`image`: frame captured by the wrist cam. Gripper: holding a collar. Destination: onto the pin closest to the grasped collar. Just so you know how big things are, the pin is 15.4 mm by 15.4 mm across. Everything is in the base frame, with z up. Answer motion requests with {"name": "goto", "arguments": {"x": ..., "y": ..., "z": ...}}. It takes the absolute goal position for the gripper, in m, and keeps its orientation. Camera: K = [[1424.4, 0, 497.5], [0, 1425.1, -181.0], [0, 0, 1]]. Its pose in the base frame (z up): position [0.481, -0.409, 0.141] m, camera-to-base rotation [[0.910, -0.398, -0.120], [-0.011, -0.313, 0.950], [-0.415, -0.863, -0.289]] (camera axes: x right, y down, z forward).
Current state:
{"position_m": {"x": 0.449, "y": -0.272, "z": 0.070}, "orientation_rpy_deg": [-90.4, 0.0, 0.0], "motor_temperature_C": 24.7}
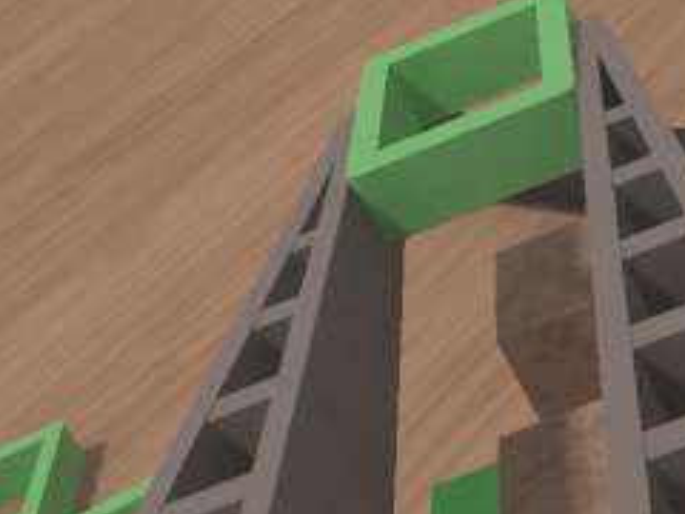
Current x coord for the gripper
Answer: 0.449 m

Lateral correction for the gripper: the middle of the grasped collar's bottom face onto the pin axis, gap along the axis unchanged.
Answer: {"name": "goto", "arguments": {"x": 0.449, "y": -0.272, "z": 0.070}}
